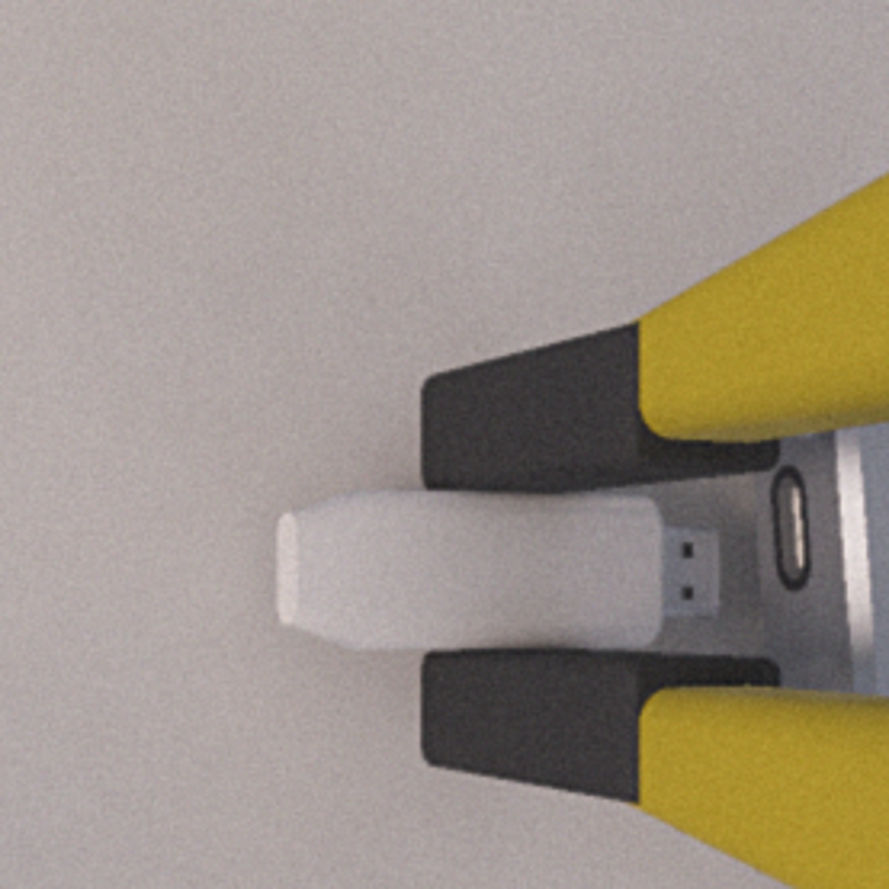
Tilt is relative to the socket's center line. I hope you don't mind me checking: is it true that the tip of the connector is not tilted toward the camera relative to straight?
Yes
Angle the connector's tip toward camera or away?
toward
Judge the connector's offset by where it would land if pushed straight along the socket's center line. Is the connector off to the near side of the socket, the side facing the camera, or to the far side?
far
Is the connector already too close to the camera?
No
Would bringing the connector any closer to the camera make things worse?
No
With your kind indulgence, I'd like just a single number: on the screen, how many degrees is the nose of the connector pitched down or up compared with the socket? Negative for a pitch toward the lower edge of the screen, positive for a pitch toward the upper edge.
-4°
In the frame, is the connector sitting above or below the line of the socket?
Below
